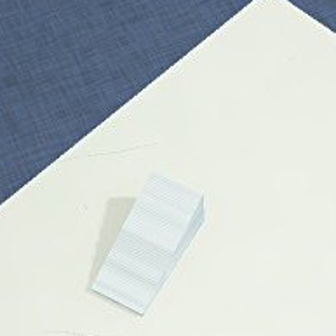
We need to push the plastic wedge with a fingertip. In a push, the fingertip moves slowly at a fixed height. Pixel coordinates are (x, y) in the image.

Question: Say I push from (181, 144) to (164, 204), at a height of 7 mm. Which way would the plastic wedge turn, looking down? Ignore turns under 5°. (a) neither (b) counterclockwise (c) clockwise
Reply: a
